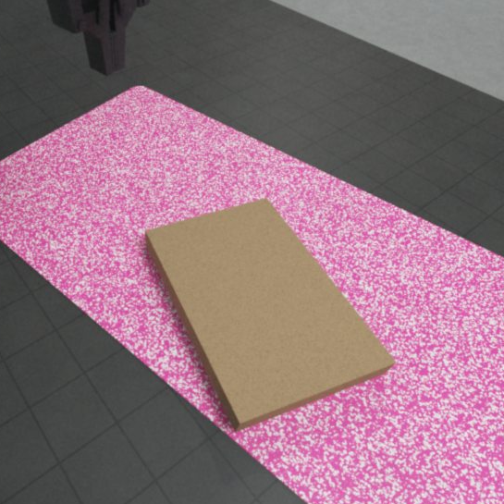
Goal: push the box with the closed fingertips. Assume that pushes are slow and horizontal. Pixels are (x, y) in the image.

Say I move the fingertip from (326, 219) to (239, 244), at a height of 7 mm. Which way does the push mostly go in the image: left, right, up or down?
left

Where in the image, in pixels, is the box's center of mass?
(253, 295)

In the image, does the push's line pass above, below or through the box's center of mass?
Above it

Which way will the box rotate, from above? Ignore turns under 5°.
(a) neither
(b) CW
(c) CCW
c
